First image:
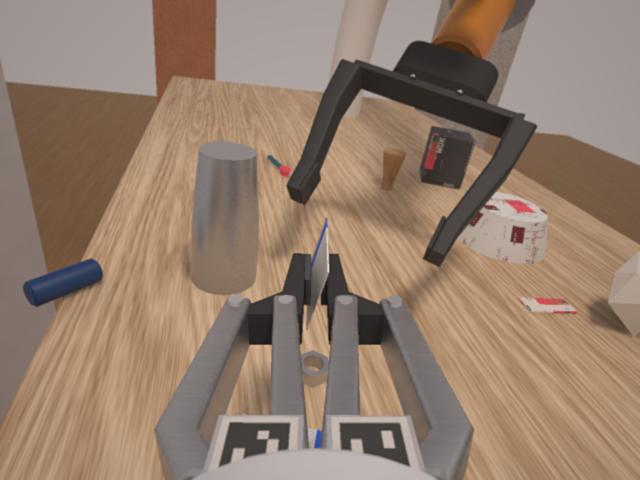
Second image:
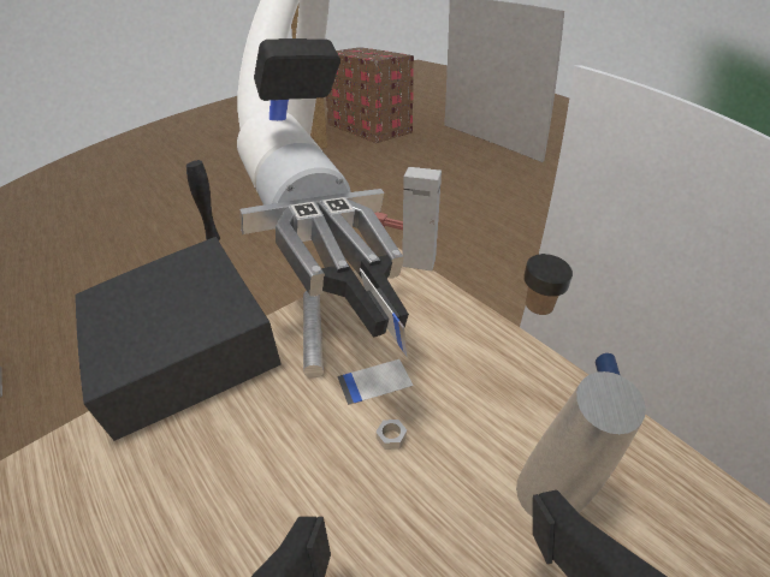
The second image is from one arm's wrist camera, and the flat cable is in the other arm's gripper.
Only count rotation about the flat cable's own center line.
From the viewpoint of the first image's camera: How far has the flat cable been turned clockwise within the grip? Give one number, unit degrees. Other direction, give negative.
+16.9
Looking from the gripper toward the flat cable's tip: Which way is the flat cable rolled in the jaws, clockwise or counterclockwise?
clockwise
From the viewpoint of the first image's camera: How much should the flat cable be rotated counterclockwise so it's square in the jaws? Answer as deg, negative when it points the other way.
+16.9
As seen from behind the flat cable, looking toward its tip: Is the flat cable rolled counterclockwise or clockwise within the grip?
clockwise
